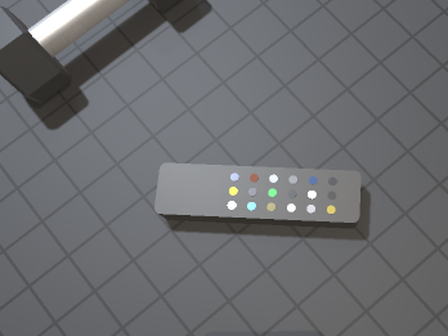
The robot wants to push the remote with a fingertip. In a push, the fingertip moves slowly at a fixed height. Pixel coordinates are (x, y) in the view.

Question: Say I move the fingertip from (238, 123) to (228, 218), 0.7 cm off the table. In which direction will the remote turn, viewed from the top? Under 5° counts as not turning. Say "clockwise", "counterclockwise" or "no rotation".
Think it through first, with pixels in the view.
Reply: In the view, it goes mostly down.
The center of mass is at (259, 195).
The push's line passes left of the center of mass.
Pushing down, left of the center of mass, turns it counterclockwise.
Answer: counterclockwise
